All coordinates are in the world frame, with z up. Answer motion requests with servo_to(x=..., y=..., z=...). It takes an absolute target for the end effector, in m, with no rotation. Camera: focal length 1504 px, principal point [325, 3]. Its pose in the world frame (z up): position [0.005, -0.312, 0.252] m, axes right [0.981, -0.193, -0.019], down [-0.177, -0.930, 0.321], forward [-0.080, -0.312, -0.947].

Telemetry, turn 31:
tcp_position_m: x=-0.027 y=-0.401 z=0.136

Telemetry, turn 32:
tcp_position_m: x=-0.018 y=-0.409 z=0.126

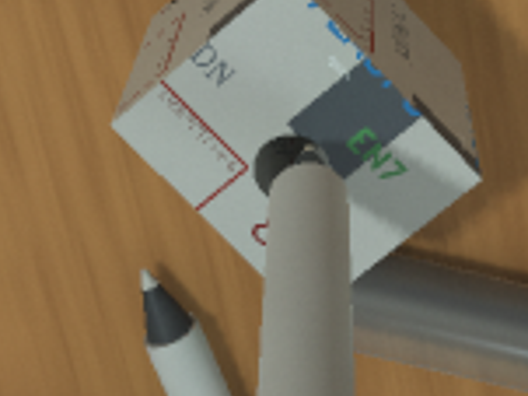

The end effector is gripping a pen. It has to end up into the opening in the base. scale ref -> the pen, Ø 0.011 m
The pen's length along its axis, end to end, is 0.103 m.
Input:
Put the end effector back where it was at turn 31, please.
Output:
servo_to(x=-0.027, y=-0.401, z=0.136)
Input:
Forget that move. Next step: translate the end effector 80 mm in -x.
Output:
servo_to(x=-0.098, y=-0.409, z=0.126)
